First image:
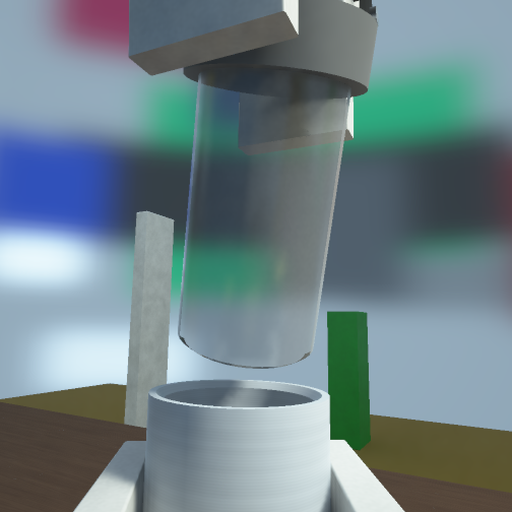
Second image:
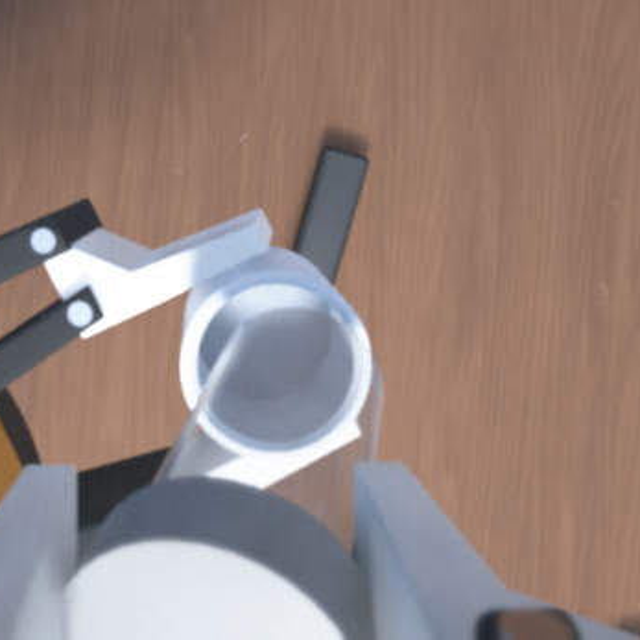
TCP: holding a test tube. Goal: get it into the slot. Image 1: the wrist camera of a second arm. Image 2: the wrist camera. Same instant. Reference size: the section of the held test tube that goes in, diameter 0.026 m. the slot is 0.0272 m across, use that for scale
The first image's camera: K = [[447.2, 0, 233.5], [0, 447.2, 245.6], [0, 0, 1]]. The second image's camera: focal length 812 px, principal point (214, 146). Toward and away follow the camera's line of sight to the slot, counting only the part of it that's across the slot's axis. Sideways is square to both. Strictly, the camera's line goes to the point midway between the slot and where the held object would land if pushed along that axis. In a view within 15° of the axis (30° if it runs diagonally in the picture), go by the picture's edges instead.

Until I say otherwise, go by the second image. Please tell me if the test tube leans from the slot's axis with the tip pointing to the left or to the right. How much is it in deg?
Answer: right, 20°
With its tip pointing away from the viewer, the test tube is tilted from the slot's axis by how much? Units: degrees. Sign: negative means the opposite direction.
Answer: -7
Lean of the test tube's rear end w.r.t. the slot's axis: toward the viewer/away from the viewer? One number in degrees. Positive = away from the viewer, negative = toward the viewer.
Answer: 7
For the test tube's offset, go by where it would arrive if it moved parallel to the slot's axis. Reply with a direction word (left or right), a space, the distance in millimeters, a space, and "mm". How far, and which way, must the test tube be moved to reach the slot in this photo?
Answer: left 2.9 mm
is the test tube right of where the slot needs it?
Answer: yes
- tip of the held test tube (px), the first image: (244, 339)
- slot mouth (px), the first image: (238, 391)
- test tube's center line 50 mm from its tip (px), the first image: (276, 64)
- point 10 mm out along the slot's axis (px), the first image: (239, 335)
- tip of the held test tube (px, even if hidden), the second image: (300, 380)
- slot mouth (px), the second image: (276, 365)
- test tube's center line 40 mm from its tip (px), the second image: (242, 560)
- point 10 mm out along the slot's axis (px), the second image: (282, 383)
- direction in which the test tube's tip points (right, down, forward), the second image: [0.26, -0.24, 0.93]
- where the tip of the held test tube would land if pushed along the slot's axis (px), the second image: (293, 363)
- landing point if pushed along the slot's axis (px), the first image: (244, 389)
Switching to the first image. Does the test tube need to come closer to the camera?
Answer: Yes.
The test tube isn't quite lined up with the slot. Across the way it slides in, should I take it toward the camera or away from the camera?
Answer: toward
